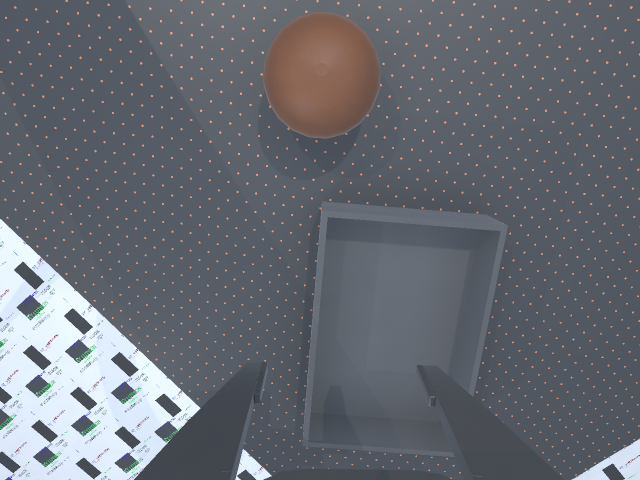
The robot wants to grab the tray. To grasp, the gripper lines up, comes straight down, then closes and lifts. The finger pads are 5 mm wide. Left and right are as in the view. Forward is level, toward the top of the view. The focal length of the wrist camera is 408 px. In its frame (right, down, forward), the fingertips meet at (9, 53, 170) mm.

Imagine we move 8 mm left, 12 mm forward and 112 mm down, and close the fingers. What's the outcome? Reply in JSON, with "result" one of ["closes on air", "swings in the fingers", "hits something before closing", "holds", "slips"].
{"result": "holds"}

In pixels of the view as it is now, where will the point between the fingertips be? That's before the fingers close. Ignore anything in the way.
(322, 260)

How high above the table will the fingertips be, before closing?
29 mm
